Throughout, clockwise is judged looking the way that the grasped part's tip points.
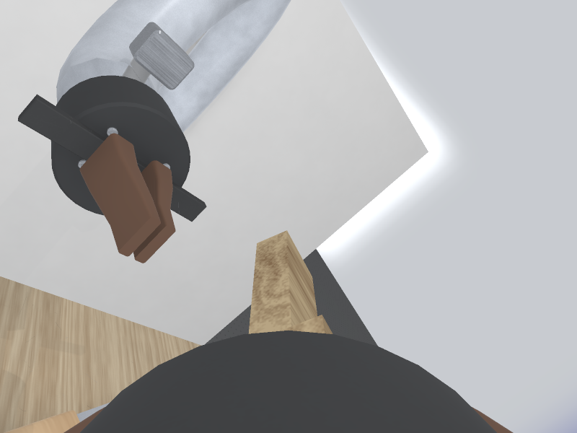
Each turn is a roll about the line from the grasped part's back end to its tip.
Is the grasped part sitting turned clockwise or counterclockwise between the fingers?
counterclockwise
